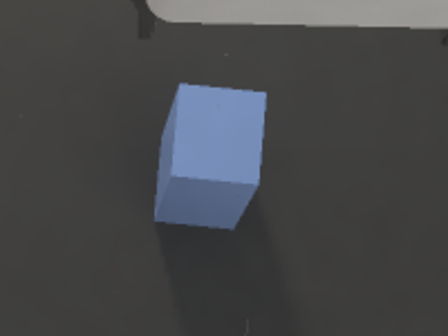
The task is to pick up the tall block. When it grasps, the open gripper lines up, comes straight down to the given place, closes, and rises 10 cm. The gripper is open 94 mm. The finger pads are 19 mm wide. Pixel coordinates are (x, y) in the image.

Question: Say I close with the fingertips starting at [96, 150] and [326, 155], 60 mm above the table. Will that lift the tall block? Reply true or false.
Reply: true
